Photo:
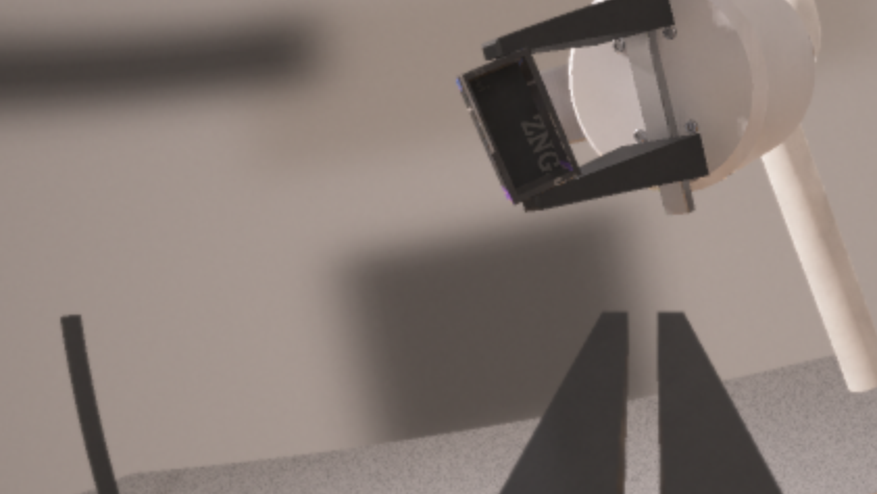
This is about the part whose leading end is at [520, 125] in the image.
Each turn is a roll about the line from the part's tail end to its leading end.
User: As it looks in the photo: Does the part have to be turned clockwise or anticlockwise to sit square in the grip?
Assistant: Clockwise

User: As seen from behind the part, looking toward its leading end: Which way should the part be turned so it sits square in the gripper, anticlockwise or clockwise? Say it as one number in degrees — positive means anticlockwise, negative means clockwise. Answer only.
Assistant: 9

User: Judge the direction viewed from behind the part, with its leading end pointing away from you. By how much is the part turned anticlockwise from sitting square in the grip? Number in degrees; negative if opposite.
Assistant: -9

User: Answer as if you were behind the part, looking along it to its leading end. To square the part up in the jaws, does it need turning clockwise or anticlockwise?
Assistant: Anticlockwise

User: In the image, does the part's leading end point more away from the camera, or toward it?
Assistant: Toward
